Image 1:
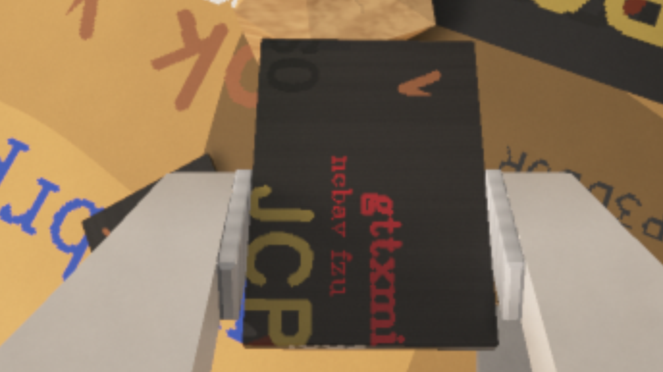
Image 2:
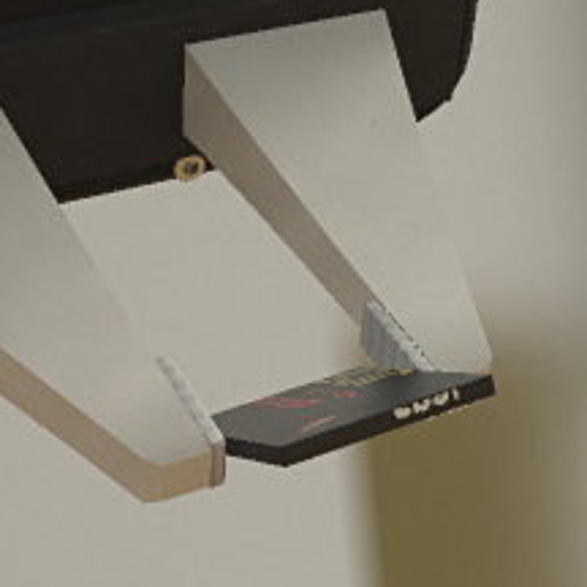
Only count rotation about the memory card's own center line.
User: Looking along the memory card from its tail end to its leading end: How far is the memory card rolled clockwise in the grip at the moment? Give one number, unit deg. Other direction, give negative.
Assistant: 2
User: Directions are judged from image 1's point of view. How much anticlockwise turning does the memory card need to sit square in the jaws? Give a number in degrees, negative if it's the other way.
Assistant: 2
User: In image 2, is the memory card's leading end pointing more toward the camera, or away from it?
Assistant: Toward
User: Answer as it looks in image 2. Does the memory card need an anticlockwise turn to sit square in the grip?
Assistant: No
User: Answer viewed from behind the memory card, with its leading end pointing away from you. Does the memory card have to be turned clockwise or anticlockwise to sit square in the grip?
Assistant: Anticlockwise
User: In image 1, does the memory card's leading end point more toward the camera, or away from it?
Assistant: Away
